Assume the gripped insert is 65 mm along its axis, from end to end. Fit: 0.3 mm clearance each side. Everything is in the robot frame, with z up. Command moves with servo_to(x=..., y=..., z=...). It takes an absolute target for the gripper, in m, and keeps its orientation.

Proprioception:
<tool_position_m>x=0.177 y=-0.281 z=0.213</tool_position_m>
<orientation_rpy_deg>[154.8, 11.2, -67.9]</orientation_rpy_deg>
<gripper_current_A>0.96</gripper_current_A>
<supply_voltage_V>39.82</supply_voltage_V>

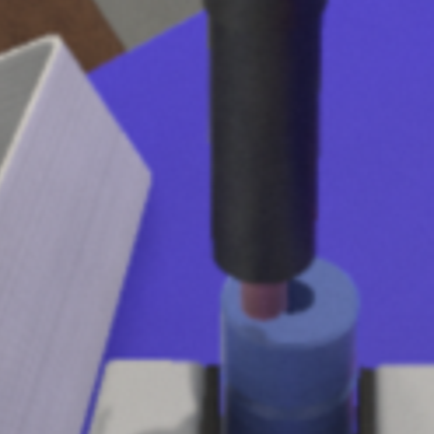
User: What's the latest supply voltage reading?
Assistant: 39.82 V
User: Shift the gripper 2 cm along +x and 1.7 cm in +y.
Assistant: servo_to(x=0.197, y=-0.264, z=0.213)
